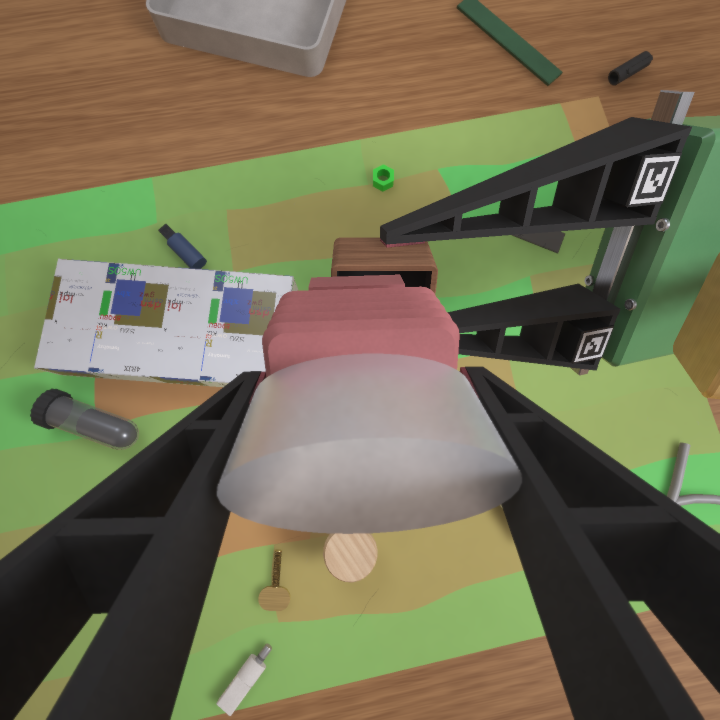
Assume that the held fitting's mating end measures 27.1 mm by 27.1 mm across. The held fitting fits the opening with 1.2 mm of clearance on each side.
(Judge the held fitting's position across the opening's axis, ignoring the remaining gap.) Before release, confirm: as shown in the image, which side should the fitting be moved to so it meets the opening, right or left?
Right
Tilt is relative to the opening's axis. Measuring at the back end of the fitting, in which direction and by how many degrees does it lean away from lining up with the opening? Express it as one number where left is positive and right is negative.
-2°
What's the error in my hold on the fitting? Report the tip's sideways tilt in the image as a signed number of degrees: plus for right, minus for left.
-2°
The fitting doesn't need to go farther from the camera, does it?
Yes, it does.
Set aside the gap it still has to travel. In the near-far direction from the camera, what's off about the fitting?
It's too near the camera.
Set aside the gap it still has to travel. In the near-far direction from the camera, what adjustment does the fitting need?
Move it farther from the camera.
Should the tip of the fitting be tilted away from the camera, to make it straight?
No
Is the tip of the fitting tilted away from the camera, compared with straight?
Yes
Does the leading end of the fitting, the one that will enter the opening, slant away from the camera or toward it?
away
